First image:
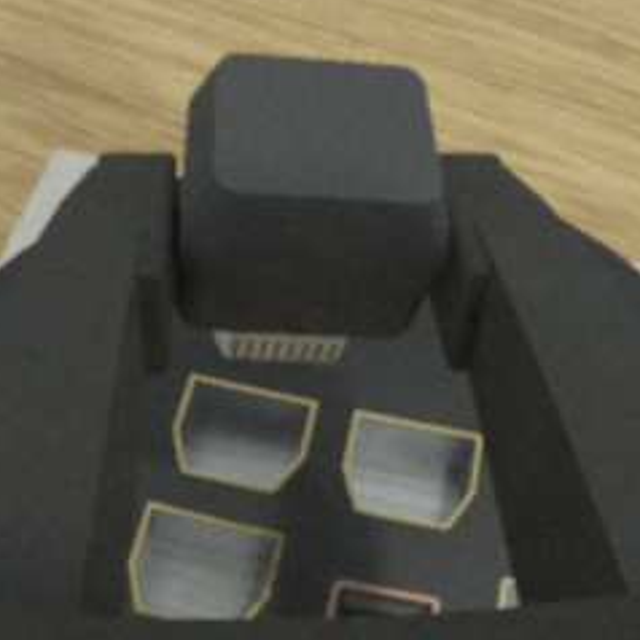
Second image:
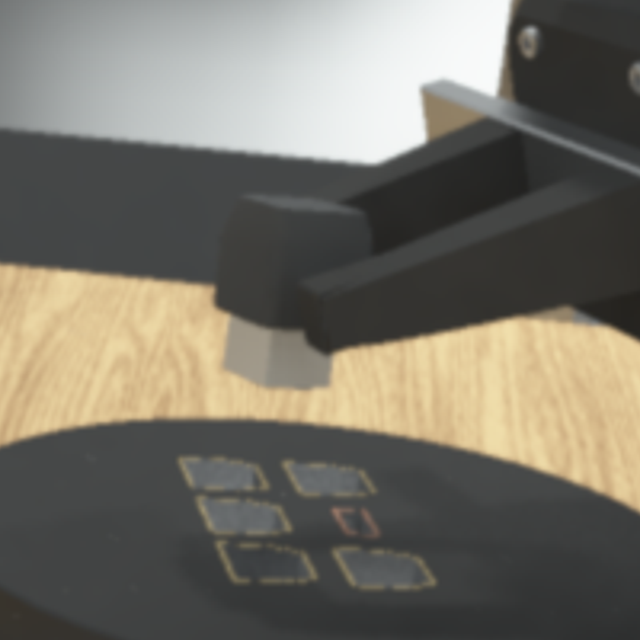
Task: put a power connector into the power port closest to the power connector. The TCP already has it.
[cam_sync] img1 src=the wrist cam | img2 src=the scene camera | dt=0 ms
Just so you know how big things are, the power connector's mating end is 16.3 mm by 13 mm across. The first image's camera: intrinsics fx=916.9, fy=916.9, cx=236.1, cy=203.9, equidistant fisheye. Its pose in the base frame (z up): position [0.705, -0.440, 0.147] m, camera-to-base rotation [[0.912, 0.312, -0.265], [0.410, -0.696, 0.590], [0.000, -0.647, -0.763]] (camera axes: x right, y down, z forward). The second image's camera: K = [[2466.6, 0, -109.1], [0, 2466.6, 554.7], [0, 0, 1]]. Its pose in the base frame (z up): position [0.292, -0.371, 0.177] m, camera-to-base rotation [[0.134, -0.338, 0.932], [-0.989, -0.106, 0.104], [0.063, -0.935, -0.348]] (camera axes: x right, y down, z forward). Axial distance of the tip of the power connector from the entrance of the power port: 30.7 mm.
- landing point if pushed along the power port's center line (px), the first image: (270, 433)
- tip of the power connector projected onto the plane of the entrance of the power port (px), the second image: (257, 555)
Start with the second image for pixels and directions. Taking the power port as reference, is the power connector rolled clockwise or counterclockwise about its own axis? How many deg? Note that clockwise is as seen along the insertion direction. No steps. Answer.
counterclockwise, 14.6°
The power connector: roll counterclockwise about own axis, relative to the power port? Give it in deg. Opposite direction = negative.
14.6
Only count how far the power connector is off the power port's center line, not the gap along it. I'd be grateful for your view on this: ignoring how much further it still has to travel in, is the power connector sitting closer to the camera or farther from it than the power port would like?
farther
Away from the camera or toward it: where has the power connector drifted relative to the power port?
Away from it
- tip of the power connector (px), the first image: (279, 306)
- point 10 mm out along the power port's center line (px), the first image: (241, 399)
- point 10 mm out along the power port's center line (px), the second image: (274, 506)
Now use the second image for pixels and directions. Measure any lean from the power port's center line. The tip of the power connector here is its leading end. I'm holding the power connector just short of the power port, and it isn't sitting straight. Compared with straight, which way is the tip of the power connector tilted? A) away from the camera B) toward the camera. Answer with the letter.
B
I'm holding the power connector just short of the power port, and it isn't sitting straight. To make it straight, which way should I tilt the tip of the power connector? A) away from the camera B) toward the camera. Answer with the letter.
A
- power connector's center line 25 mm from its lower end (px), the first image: (318, 154)
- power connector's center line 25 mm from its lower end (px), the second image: (298, 228)
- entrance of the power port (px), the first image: (240, 434)
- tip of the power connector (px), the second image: (278, 380)
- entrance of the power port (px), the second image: (267, 563)
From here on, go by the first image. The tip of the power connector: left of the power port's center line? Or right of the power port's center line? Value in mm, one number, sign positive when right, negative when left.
3.9
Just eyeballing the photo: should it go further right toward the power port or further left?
It should go further left.
